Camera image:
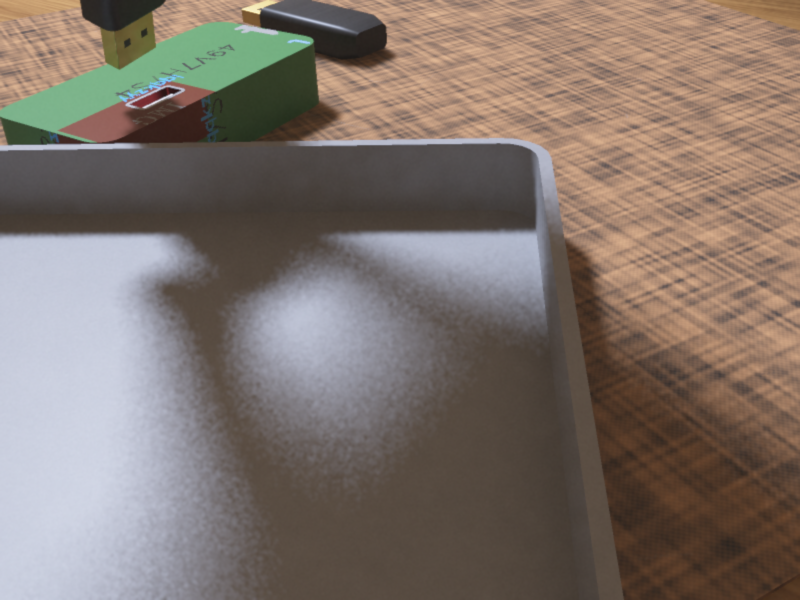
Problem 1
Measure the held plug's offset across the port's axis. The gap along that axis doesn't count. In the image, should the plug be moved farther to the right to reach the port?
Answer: Yes
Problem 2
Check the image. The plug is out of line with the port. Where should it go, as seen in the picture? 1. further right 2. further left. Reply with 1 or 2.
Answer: 1
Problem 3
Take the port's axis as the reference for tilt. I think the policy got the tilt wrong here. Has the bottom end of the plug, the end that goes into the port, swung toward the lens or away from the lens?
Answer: away
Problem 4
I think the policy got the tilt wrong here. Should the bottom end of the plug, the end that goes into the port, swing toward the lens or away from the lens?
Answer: toward
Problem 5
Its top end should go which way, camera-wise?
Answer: Away from the camera.
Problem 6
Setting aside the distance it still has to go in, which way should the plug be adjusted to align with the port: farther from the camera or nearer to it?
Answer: Nearer
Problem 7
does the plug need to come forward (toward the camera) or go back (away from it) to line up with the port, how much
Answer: forward, 2 mm
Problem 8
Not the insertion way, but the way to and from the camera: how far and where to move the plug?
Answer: 2 mm closer to the camera
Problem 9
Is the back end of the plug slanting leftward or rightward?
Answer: It slants rightward.
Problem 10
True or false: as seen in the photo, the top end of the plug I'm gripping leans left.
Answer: False
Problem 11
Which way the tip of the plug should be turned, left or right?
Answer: It should be turned to the right.
